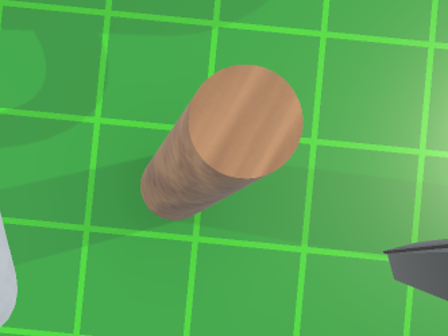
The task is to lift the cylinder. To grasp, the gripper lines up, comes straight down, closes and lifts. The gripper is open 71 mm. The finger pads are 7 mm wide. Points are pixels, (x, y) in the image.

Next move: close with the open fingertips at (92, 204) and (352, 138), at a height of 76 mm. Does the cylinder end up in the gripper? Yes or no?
Yes
